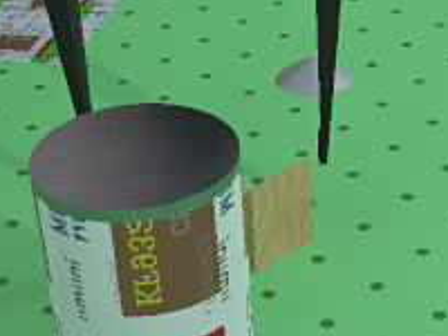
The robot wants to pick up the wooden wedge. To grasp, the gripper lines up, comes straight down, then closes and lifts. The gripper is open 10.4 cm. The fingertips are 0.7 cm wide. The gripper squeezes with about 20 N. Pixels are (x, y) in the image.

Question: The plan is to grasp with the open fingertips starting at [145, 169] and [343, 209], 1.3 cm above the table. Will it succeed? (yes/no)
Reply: no
